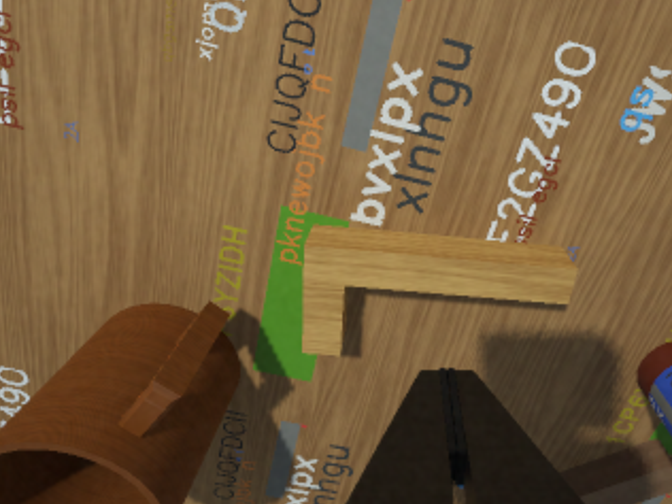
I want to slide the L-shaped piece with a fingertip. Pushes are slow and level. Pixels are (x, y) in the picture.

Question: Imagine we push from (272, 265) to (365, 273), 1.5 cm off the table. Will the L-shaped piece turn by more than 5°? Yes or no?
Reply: No
